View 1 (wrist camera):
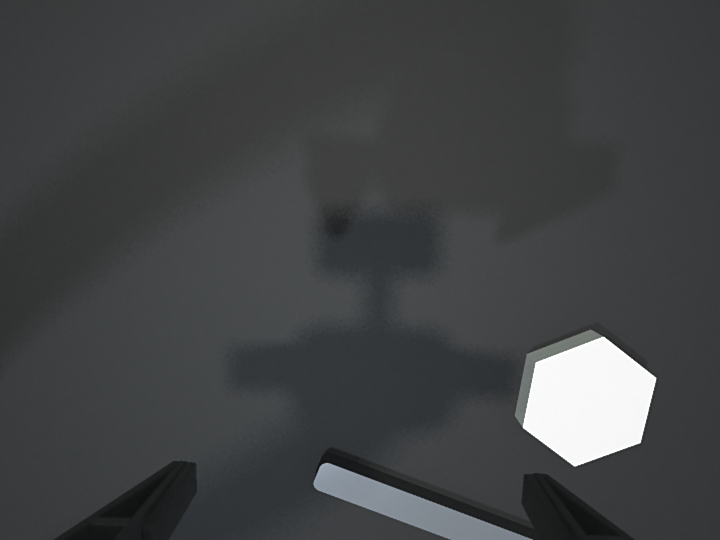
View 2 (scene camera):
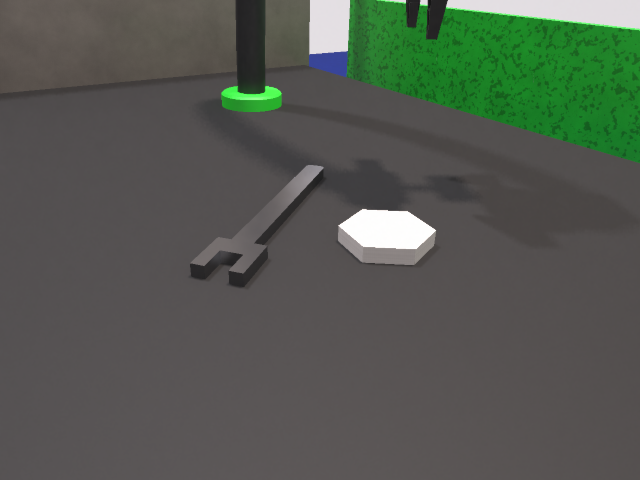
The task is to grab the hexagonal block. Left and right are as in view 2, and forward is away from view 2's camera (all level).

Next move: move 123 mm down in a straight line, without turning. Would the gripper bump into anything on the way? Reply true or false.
false
